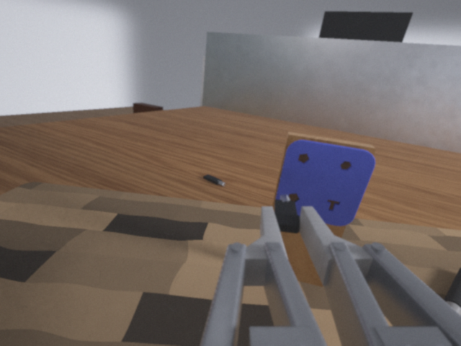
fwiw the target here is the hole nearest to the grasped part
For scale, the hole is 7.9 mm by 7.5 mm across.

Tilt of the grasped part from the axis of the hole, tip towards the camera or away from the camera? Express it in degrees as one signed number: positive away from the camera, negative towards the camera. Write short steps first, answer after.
Tip at [284, 198]
30 mm back along its center line: [285, 218]
If it were straight, that would be at [284, 222]
The difference has a component of 3.8 px towards the camera
At about 1.52 px/mm, that's 3.8 / 1.52 = 2.5 mm
Its tail end leans asin(2.5 / 30) = 5° that way, so its tip points away from the camera
=> 5
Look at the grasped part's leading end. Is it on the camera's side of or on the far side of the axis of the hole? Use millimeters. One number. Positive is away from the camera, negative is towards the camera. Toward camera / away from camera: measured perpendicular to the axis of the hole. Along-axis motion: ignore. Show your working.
Tip at [284, 198], hole at [293, 198]
Gap along the axis ≈ 12.0 mm
Pushed straight in, it lands at [284, 190]
Its miss has a component of 7.5 px towards the camera
Scale that way ≈ 1.22 px/mm
Offset = 7.5 / 1.22 = 6.1 mm
=> -6.1
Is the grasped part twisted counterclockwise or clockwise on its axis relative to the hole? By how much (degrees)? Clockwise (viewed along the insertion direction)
Unclear from this view: probably between 1° counterclockwise and 29° counterclockwise. I'd look again from closer, or from another side.
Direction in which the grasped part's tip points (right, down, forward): [0.20, -0.29, 0.94]
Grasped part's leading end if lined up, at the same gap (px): [294, 206]
